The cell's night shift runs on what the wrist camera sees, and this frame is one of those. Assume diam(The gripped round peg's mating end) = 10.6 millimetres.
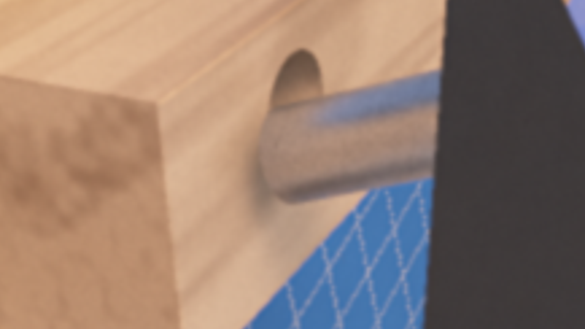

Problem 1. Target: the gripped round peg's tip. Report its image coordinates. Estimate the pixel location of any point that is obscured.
[287, 155]

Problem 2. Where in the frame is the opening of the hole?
[296, 105]

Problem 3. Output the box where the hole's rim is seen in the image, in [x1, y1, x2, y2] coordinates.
[267, 48, 323, 162]

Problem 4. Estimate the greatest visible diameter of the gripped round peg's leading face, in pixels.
100 px

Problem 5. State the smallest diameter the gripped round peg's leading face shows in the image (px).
52 px

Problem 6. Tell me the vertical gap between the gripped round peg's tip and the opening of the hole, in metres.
0.0028 m

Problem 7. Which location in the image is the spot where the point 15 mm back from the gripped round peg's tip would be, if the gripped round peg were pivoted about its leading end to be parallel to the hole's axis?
[411, 178]

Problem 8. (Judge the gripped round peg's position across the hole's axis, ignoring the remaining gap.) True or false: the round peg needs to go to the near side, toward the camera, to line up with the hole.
False

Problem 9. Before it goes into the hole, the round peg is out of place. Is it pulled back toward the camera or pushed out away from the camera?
Pulled back

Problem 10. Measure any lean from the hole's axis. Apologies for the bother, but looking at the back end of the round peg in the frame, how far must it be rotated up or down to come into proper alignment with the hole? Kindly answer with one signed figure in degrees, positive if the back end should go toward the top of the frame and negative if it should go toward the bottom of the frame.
-19°
